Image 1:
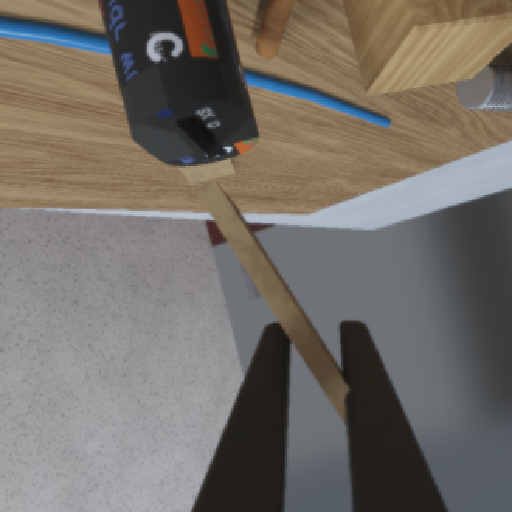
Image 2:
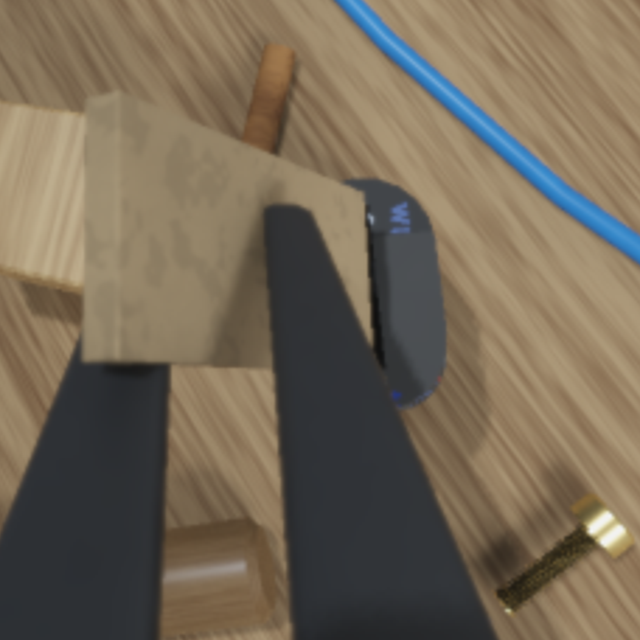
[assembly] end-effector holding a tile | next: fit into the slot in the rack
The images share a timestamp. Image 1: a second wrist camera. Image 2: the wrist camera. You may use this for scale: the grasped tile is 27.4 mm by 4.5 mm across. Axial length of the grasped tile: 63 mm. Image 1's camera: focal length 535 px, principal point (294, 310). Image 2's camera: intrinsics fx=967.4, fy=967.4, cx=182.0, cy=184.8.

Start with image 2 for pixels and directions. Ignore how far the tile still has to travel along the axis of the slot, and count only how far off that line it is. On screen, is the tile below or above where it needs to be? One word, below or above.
below
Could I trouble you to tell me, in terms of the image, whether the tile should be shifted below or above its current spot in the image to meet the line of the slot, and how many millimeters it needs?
Above, 1.0 mm
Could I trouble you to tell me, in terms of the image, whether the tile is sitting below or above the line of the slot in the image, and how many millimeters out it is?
Below, 1.0 mm
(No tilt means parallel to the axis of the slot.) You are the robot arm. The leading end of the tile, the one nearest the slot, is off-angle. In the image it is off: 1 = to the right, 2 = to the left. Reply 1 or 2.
1
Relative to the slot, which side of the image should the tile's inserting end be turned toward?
Left
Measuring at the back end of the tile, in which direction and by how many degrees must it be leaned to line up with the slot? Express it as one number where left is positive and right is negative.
-19°
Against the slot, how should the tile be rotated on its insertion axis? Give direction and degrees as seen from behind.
Anticlockwise 3°
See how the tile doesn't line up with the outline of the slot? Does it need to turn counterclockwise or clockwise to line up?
counterclockwise
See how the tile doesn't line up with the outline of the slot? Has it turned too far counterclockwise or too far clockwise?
clockwise
